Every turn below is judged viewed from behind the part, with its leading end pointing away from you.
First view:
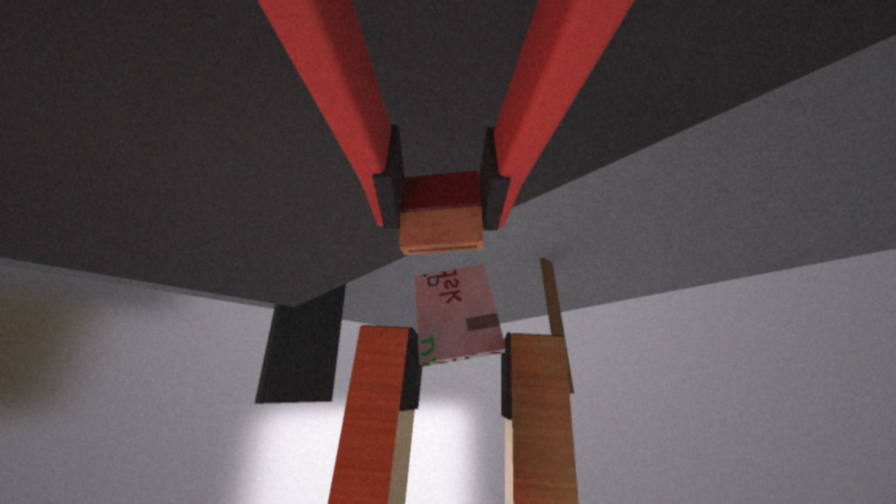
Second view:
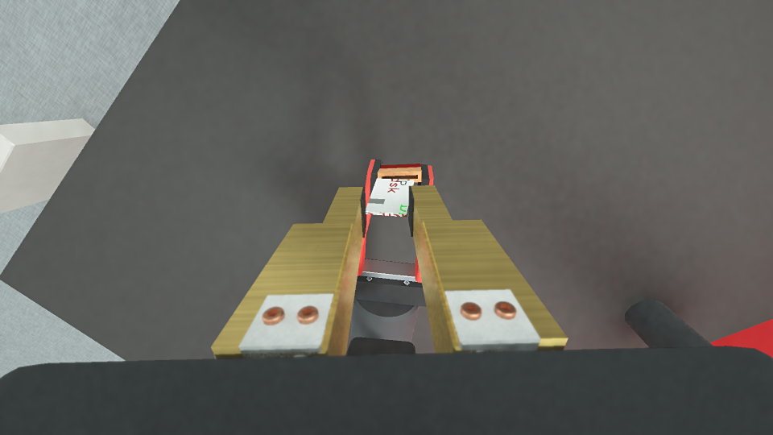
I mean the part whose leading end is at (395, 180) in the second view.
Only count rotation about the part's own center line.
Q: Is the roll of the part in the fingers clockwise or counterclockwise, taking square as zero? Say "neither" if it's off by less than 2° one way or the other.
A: counterclockwise

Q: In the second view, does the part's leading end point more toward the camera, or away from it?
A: away
